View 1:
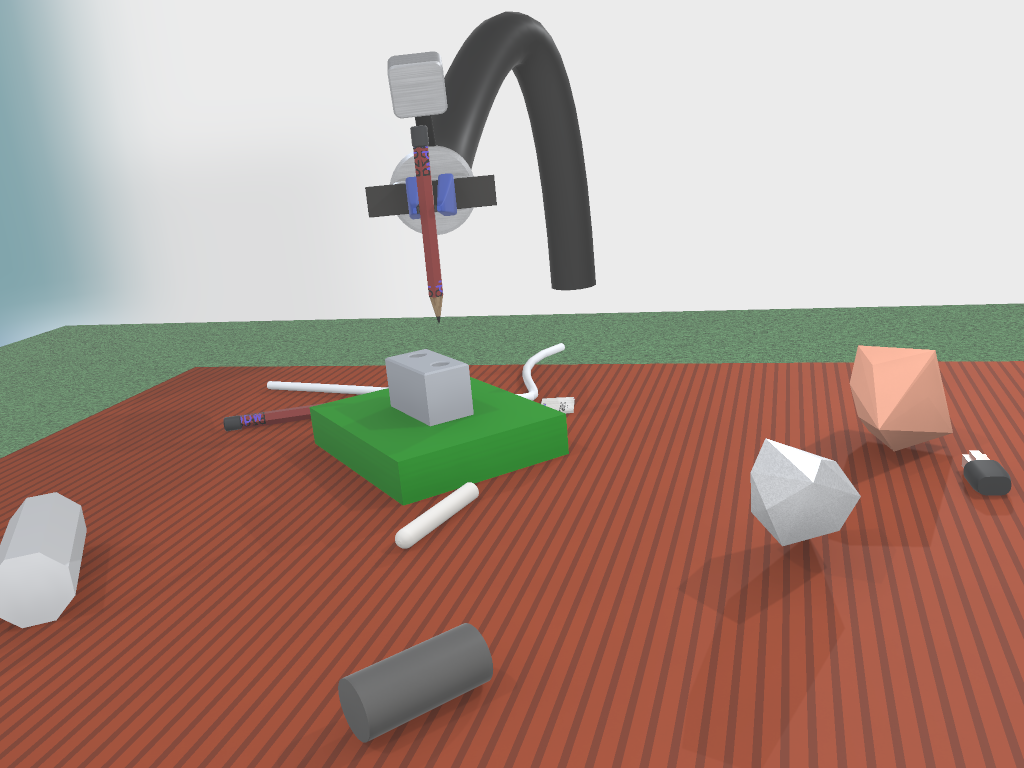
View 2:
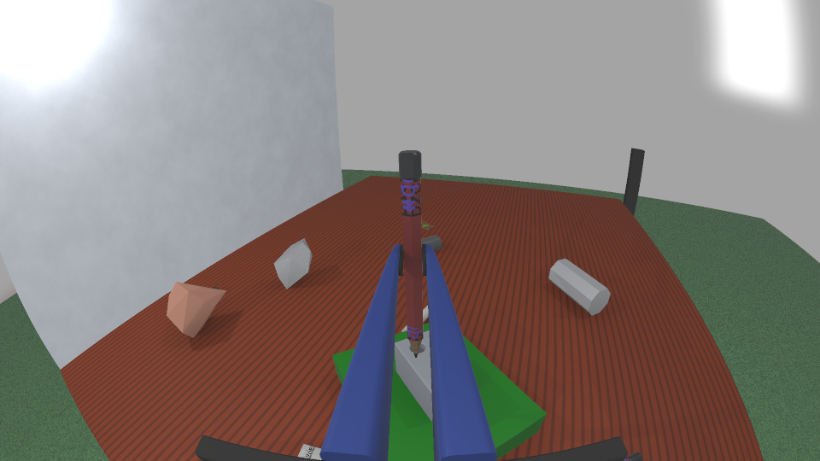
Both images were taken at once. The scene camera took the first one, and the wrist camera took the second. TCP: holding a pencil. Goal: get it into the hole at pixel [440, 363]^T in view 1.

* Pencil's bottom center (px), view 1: [438, 322]
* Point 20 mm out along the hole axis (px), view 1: [436, 332]
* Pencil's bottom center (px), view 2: [416, 357]
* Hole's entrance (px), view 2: [417, 347]
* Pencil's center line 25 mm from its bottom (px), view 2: [415, 326]
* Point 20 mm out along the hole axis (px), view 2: [417, 327]
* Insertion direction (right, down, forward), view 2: [0.02, 0.92, 0.39]
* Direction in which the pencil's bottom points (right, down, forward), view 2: [0.03, 0.93, 0.38]
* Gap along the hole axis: 20.0 mm
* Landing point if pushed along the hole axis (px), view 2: [416, 377]
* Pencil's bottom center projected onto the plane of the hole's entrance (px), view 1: [442, 352]
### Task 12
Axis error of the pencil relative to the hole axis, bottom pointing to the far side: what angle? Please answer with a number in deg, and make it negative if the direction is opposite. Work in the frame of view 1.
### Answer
1
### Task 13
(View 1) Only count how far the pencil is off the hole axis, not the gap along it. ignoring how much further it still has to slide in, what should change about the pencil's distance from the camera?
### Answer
make it closer
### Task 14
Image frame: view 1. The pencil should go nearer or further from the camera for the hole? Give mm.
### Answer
Nearer, 29.6 mm.
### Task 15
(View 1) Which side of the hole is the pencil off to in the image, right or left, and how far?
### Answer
Right, 2.2 mm
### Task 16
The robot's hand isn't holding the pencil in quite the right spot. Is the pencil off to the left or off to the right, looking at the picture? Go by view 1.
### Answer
It's off to the right.
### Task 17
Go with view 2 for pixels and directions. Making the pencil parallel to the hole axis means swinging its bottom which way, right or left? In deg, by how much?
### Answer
0°
